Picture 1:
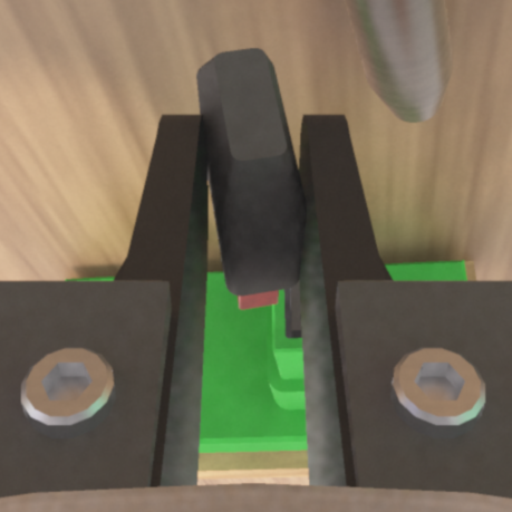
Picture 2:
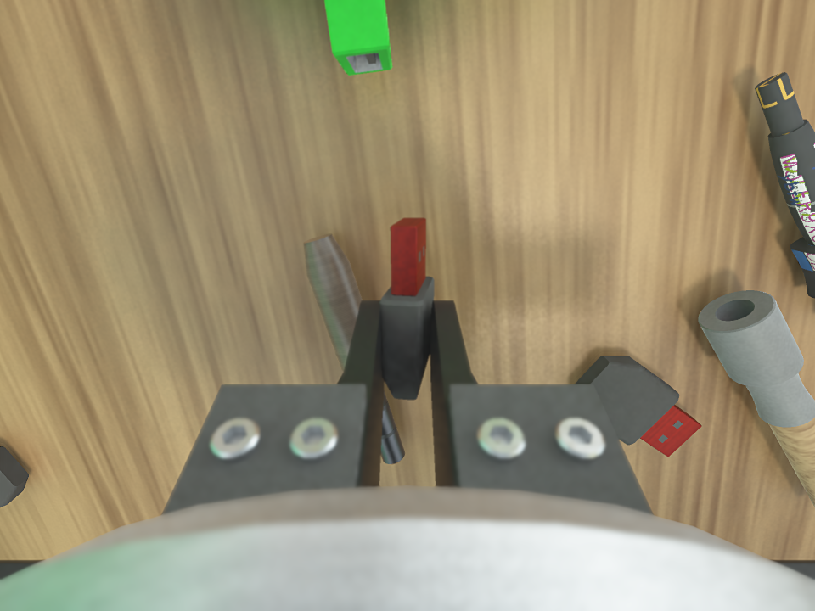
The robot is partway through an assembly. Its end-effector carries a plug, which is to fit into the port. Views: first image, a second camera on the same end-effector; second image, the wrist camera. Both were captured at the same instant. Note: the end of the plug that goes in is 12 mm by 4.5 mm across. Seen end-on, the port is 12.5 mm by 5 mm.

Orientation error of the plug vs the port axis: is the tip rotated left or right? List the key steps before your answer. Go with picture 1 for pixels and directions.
Tip at (250, 259)
30 mm back along its center line: (249, 117)
If it were straight, that would be at (209, 116)
The difference has a component of 38.5 px right
At about 11.47 px/mm, that's 38.5 / 11.47 = 3.4 mm
Its tail end leans asin(3.4 / 30) = 7° that way, so its tip points left
Answer: left

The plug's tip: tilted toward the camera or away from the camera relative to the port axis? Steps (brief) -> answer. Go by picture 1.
Tip at (250, 259)
30 mm back along its center line: (249, 117)
If it were straight, that would be at (209, 116)
The difference has a component of 8.4 px toward the camera
At about 9.38 px/mm, that's 8.4 / 9.38 = 0.9 mm
Its tail end leans asin(0.9 / 30) = 2° that way, so its tip points away from the camera
Answer: away

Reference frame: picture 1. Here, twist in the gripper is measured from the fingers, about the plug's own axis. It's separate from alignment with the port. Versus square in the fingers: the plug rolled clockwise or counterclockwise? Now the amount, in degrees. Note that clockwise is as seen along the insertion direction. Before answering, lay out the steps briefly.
Across its tip, its midline runs from (231, 262) to (269, 256)
Square in the fingers, that would run from (231, 259) to (269, 259)
So it's rolled about 10° counterclockwise
Answer: counterclockwise, 10°

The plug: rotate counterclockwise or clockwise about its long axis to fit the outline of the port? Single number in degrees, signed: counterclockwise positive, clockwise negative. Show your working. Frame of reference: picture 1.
Across its tip, its midline runs from (231, 262) to (269, 256)
Matched to the port, that would run from (231, 259) to (269, 259)
So it's rolled about 10° counterclockwise
Answer: -10

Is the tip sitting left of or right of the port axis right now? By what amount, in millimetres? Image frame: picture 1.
left, 5.4 mm

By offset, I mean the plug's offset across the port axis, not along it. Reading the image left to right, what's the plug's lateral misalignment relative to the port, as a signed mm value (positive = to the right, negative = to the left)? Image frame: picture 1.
-5.4 mm

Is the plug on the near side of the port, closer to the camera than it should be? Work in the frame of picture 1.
Yes

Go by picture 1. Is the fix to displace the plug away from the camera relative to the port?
Yes

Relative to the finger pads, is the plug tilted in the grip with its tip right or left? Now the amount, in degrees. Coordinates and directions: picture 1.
0°
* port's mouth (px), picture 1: (301, 296)
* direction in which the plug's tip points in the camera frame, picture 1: [0.00, 0.55, 0.84]
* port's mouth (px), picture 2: (365, 63)
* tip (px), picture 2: (409, 221)
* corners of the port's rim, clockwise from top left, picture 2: (346, 56), (378, 52), (382, 69), (355, 72)
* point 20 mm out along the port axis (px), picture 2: (381, 185)
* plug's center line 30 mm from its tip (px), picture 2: (409, 374)
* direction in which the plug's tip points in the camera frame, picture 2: [0.00, -0.95, -0.32]
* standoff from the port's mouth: 26.4 mm
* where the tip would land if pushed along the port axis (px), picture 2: (390, 51)
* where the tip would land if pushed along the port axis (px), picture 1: (272, 336)

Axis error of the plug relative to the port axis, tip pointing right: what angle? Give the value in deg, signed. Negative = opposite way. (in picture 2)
+7

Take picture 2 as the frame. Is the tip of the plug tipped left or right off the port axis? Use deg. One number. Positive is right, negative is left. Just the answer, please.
+7

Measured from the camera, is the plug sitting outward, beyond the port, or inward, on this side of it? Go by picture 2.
Inward

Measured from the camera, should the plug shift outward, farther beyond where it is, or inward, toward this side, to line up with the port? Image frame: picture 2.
Outward
